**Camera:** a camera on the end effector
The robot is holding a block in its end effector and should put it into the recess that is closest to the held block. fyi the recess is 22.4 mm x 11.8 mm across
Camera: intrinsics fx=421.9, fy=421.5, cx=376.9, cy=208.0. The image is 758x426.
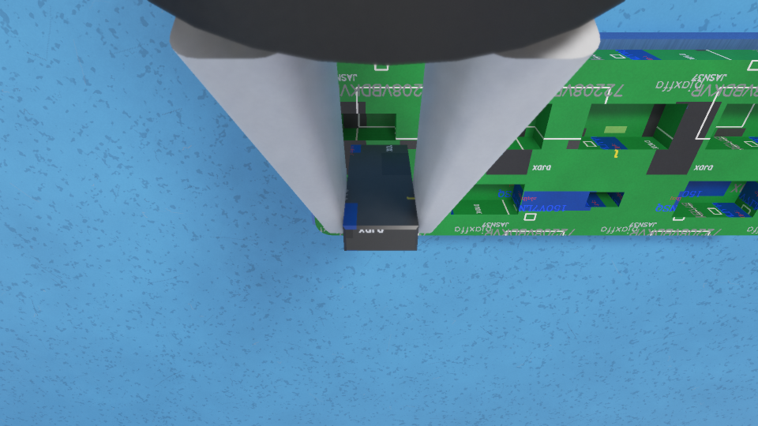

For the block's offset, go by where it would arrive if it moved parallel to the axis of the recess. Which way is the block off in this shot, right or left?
It's off to the right.

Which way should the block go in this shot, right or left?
It should go left.

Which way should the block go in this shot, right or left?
It should go left.

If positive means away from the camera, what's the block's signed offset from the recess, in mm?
-4.1 mm

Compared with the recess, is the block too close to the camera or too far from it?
Too close
